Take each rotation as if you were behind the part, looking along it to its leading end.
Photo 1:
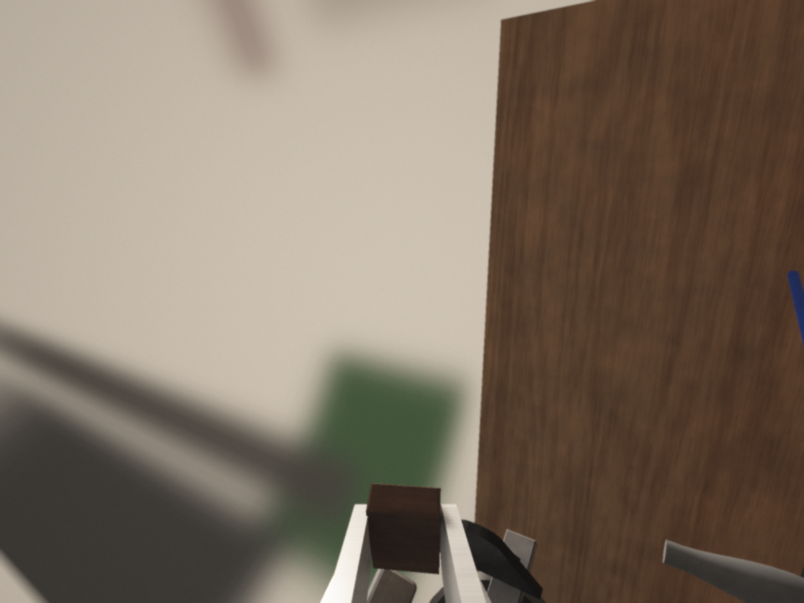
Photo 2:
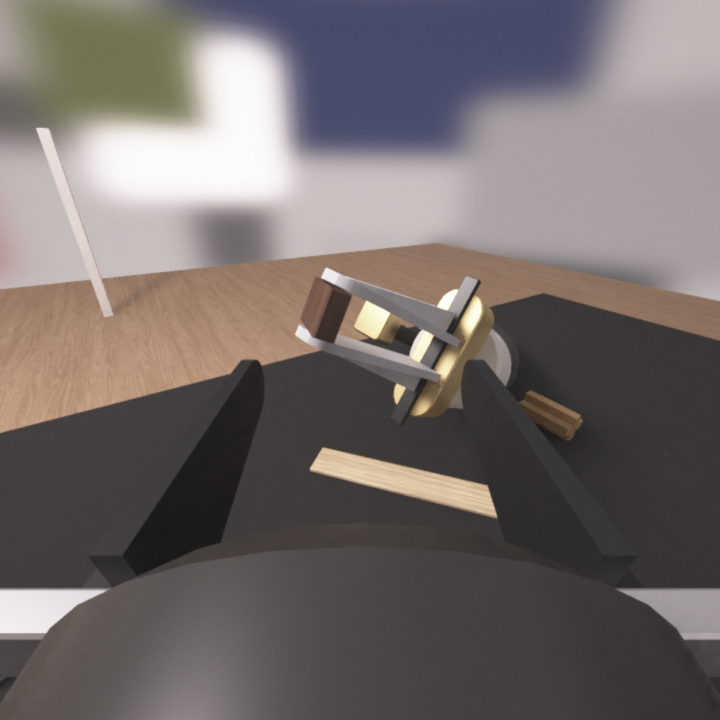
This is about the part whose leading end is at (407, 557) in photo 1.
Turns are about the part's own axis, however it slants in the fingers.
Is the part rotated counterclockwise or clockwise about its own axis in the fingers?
clockwise

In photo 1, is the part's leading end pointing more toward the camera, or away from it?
away

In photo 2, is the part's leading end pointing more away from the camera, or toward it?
toward
